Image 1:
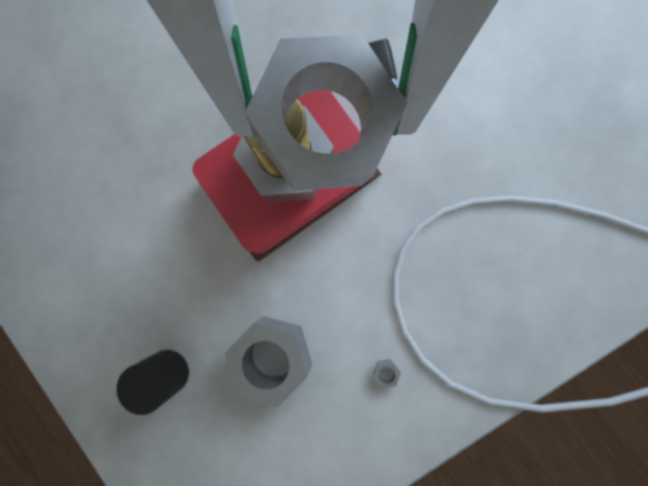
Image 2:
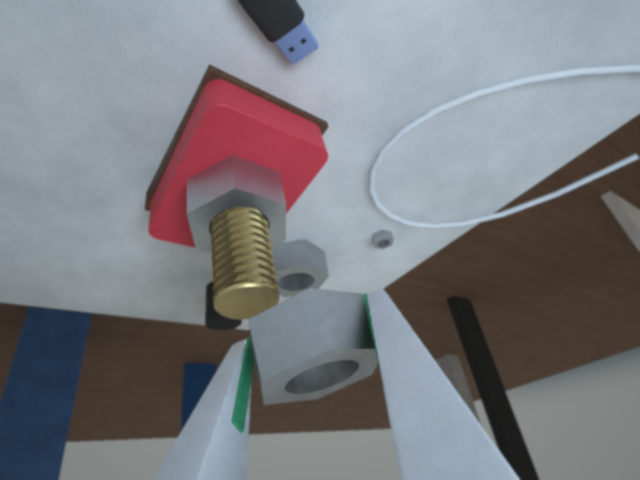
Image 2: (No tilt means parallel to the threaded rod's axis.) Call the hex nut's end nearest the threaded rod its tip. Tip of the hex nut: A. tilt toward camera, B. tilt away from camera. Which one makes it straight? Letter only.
B
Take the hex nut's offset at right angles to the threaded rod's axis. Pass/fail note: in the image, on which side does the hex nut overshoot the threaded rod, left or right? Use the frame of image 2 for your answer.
Right
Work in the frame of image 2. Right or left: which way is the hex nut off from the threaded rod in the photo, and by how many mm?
Right, 19.1 mm
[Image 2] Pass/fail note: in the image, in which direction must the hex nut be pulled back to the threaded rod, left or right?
Left
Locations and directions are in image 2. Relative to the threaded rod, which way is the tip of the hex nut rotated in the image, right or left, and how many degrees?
Left, 5 degrees
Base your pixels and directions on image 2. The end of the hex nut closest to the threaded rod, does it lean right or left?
It leans left.
